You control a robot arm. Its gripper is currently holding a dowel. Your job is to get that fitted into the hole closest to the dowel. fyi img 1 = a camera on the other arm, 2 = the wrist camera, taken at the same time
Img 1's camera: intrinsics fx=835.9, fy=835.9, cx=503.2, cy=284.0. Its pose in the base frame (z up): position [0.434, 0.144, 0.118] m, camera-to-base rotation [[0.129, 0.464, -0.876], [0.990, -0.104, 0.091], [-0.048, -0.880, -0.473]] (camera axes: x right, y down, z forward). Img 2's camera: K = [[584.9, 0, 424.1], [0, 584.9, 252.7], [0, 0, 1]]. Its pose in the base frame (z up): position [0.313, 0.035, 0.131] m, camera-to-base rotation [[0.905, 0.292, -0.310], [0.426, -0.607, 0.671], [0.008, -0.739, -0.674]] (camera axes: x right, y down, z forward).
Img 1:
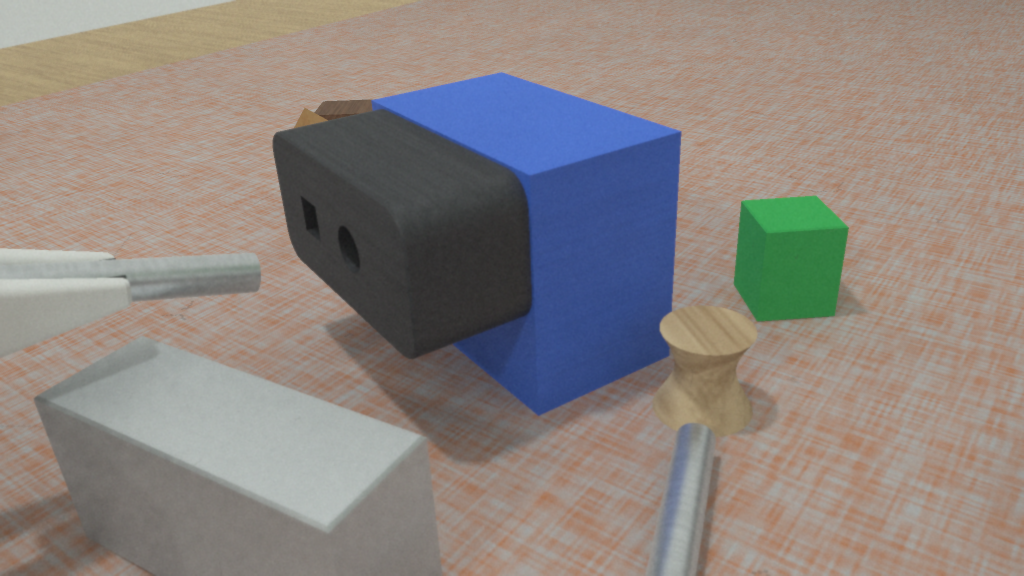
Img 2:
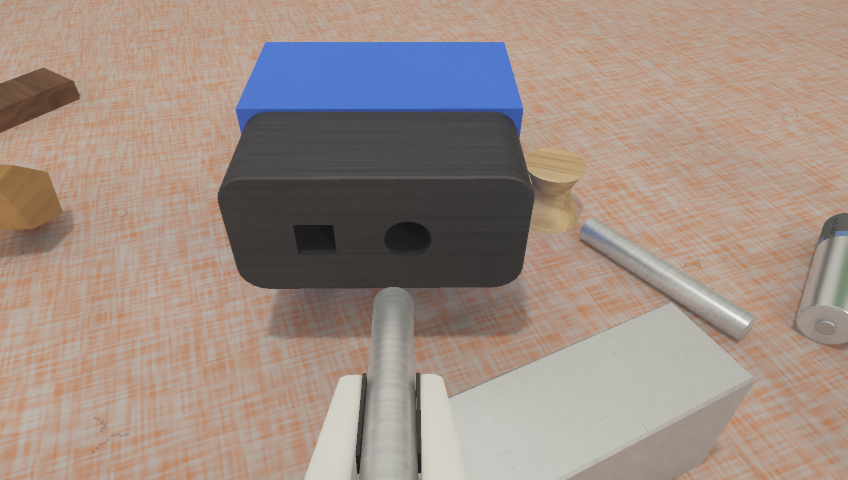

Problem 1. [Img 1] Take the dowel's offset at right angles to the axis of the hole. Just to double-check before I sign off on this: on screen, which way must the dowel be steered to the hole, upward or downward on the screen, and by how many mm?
Downward, 1.2 mm

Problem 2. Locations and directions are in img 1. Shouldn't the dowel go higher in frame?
No

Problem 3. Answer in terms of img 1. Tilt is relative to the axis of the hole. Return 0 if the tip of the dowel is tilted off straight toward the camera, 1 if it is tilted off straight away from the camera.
1

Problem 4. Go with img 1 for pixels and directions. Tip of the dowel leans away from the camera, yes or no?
Yes

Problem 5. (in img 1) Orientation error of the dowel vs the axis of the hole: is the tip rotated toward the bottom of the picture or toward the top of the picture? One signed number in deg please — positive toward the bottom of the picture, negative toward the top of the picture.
13

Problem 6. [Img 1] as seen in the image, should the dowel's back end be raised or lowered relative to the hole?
it should be lowered.

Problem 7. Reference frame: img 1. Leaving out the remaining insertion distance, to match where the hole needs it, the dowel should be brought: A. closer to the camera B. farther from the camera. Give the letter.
A

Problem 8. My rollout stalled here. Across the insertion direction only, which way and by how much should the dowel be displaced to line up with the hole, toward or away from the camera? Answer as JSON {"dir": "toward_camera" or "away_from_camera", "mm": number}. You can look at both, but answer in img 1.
{"dir": "toward_camera", "mm": 2.7}
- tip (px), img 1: (254, 272)
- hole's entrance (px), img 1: (348, 249)
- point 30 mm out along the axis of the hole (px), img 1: (211, 291)
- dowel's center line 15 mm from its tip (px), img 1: (179, 277)
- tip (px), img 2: (393, 303)
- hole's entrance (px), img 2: (407, 239)
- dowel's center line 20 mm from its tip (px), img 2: (391, 364)
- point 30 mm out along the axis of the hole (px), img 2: (407, 339)
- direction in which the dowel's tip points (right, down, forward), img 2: [-0.03, -0.47, 0.88]
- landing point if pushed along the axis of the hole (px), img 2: (395, 240)
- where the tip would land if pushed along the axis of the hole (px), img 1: (343, 245)

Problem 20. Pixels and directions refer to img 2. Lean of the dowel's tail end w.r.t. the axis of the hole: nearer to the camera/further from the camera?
nearer

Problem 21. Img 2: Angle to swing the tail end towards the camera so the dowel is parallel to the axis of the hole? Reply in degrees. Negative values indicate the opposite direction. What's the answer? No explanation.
-15
